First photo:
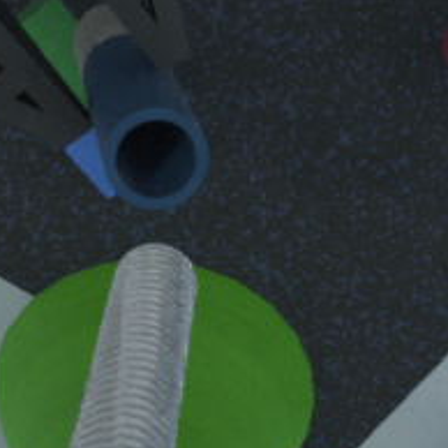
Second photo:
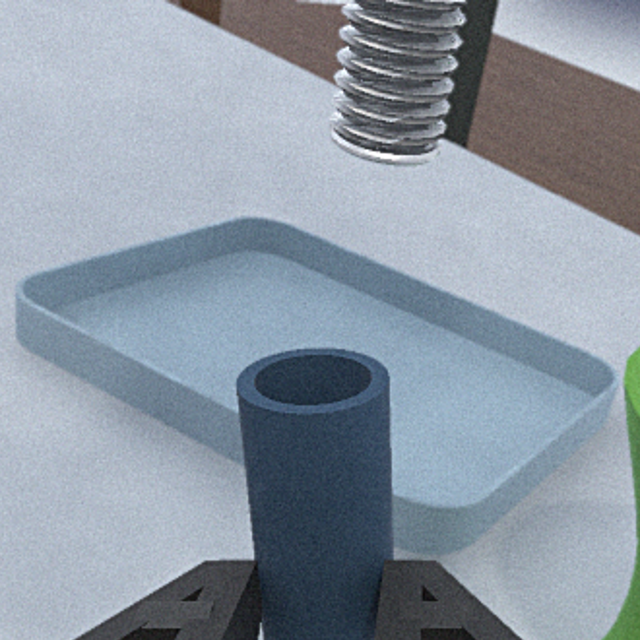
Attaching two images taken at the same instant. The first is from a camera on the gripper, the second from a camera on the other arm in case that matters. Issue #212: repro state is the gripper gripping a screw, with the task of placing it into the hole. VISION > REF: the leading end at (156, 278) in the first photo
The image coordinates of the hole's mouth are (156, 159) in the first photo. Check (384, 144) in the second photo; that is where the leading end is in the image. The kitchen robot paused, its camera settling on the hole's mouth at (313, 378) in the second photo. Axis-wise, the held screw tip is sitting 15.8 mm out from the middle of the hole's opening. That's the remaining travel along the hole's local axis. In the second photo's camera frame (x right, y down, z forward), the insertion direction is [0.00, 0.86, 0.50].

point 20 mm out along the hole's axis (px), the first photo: (183, 232)
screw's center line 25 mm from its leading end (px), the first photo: (129, 415)
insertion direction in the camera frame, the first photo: [-0.21, -0.49, 0.85]
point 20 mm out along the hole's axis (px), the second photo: (294, 92)
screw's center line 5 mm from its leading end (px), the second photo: (395, 70)
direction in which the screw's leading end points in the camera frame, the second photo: [-0.18, 0.79, 0.59]
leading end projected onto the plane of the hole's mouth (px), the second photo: (389, 356)
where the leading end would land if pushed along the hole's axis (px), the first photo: (138, 217)
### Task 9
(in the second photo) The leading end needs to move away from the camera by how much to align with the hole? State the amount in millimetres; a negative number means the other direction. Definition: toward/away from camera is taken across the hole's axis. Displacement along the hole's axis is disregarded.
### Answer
-3
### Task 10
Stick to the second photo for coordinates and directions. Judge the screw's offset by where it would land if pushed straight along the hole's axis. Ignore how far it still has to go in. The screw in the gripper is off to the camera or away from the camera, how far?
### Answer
Away from the camera, 3 mm.
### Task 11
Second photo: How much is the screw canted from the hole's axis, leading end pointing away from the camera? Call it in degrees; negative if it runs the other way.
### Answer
7.3
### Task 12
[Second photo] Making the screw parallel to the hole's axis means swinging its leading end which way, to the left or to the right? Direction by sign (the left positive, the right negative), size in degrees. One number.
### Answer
-9.5
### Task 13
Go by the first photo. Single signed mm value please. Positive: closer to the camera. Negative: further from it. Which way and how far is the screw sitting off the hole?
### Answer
-6
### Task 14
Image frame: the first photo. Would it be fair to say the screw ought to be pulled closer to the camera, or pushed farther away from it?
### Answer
pulled
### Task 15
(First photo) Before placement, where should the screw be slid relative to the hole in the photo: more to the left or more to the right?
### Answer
It should be slid more to the right.
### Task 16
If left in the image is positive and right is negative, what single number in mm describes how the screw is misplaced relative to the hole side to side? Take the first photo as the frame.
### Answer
+4 mm
